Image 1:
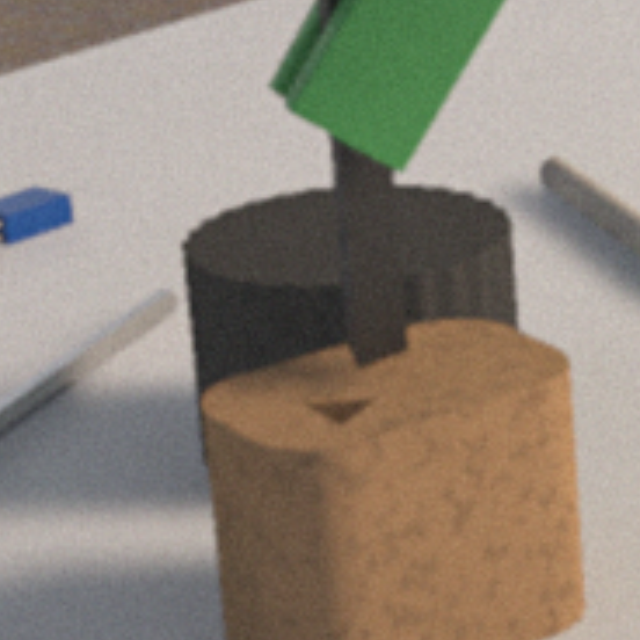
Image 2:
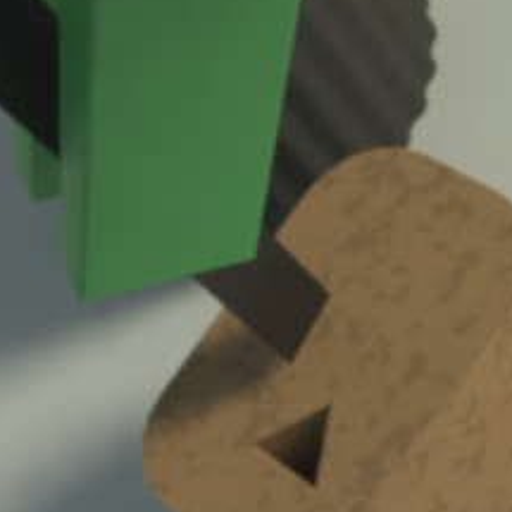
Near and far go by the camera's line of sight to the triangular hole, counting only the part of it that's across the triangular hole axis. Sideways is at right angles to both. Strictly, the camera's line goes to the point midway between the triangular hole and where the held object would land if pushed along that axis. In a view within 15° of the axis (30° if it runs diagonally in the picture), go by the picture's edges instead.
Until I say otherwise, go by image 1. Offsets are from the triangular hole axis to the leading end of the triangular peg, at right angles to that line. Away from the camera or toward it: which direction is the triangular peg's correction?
Toward the camera.

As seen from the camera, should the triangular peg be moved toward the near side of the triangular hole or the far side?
near

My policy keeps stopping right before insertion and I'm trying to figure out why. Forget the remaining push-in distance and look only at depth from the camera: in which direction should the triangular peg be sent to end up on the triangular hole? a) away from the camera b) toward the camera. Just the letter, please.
b

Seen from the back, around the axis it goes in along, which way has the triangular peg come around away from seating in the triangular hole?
Clockwise

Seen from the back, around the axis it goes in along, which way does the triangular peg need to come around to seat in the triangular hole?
Counterclockwise

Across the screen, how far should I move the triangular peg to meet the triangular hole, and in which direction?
4.2 mm to the left

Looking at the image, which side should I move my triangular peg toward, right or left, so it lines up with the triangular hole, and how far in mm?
Left, 4.2 mm
